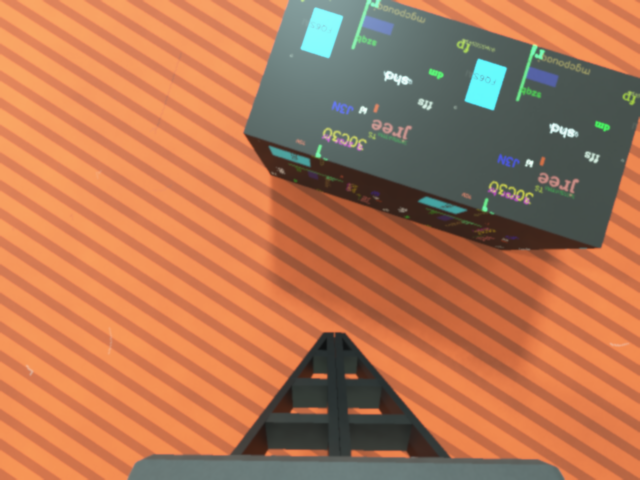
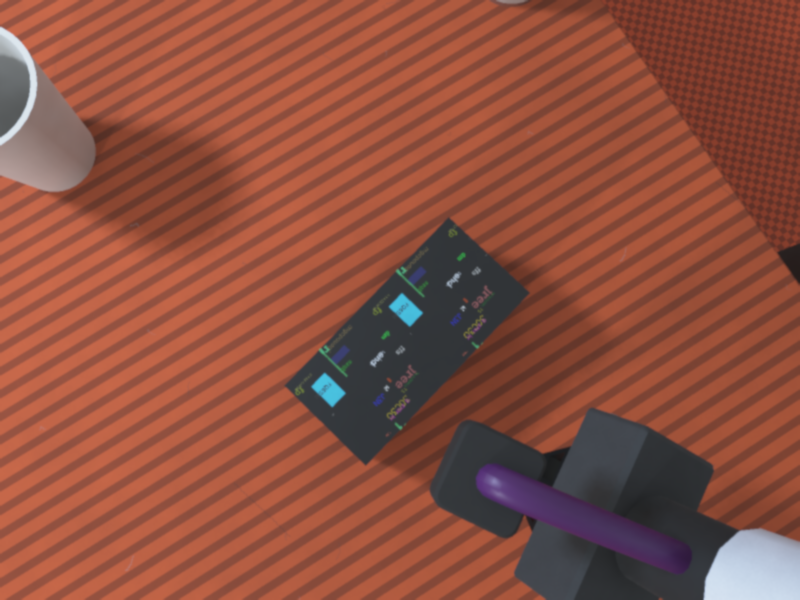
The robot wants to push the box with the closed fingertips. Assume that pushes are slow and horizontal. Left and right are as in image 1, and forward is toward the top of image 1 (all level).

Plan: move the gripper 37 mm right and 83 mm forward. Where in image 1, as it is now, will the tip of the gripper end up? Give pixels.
(414, 156)

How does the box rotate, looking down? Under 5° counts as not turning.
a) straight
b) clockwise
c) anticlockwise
a

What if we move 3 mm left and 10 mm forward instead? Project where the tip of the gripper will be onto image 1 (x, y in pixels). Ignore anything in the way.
(327, 316)

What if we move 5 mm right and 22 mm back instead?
(345, 389)
